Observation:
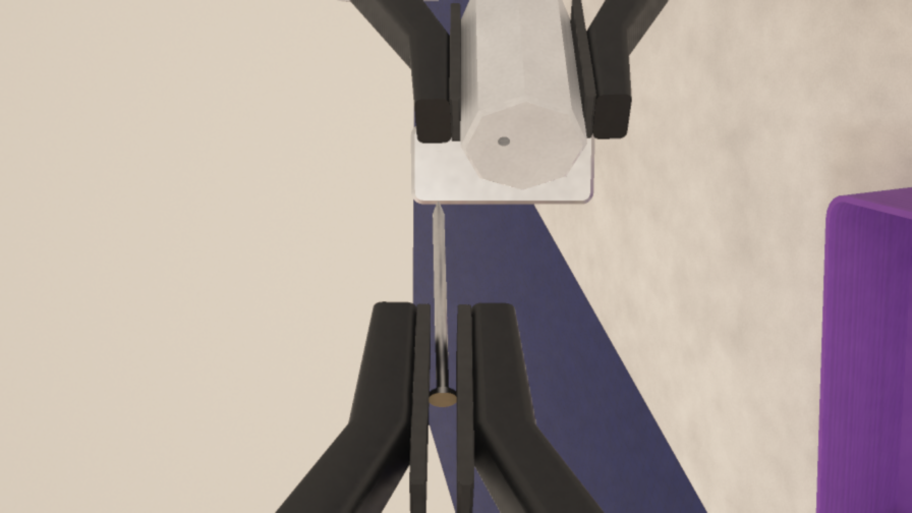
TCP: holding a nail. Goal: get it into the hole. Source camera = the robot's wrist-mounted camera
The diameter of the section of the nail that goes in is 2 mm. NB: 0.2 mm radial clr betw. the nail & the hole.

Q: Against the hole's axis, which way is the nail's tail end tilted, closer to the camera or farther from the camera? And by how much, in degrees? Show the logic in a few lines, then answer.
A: If it were straight, the nail would be seen about 45° from end-on
It's seen about 48° from end-on
Its tail end leans 48 - 45 = 3° farther from the camera, so its tip points closer to the camera
Answer: 3° farther
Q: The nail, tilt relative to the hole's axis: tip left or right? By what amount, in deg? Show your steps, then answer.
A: Tip at [438, 201]
30 mm back along its center line: [441, 340]
If it were straight, that would be at [435, 335]
The difference has a component of 5.7 px right
At about 6.2 px/mm, that's 5.7 / 6.2 = 0.9 mm
Its tail end leans asin(0.9 / 30) = 2° that way, so its tip points left
Answer: 2° left
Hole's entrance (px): [503, 141]
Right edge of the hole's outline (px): [510, 141]
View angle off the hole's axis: 42°
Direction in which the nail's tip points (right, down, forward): [-0.03, -0.78, 0.62]
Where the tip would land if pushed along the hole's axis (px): [439, 144]
